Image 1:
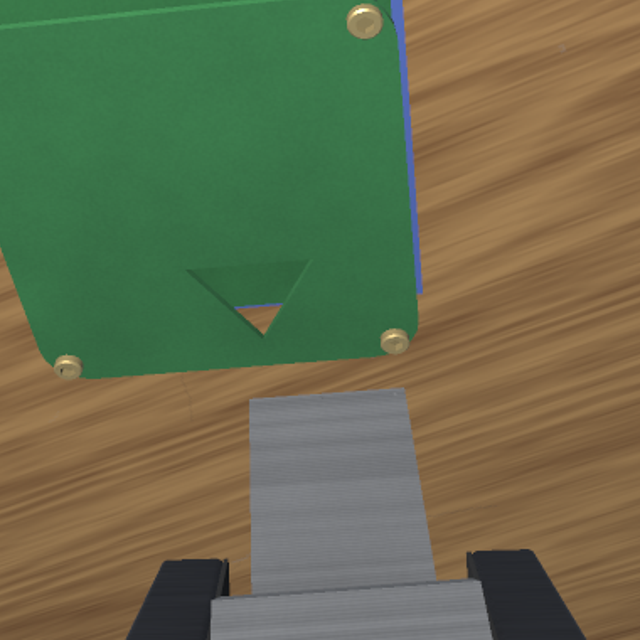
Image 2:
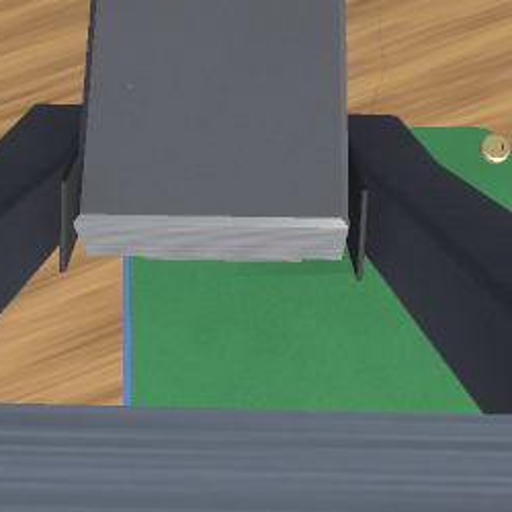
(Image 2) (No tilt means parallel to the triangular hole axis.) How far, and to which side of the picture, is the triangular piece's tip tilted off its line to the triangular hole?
3° to the right
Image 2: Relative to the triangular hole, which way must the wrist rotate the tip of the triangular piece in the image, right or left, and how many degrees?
Left, 3 degrees
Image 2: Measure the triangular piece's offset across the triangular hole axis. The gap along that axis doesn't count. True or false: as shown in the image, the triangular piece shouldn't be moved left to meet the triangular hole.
True
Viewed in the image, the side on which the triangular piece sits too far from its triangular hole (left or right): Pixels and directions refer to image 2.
Left
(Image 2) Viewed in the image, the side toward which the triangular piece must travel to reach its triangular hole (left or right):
Right
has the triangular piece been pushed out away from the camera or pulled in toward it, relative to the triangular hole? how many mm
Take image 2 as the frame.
pulled in toward the camera, 9.9 mm
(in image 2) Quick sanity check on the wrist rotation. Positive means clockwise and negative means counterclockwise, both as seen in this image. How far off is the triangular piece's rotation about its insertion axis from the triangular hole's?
4°
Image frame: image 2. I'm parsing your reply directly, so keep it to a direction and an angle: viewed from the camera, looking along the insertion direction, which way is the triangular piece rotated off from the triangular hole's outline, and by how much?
clockwise 4°
